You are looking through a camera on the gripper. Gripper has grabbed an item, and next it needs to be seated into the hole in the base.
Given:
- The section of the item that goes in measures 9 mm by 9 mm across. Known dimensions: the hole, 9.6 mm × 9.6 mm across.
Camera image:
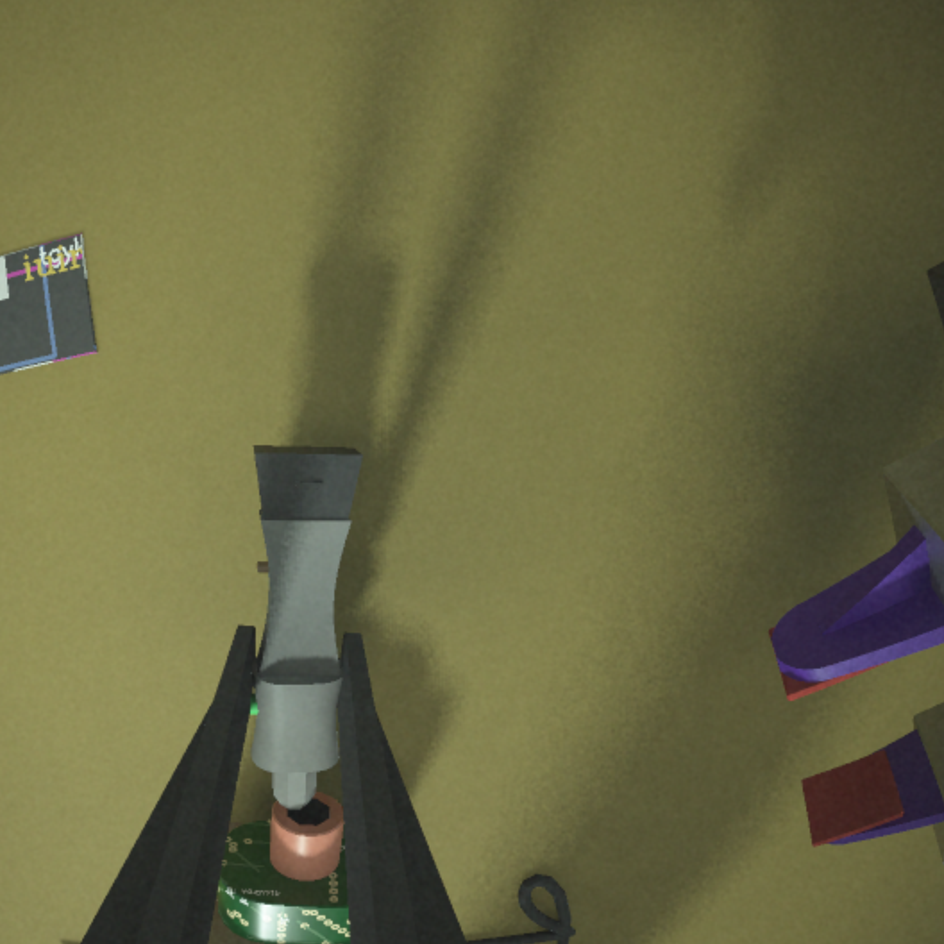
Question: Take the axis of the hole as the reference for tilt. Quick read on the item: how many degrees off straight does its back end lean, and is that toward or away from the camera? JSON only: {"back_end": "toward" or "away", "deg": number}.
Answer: {"back_end": "toward", "deg": 2}

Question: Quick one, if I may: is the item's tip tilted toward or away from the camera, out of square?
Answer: Away

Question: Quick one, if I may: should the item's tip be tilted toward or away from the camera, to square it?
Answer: Toward

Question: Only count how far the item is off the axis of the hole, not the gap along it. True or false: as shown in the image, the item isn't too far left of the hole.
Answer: False

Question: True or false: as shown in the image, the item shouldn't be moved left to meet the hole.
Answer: True

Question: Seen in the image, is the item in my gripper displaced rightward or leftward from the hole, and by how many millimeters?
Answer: Leftward, 3.4 mm
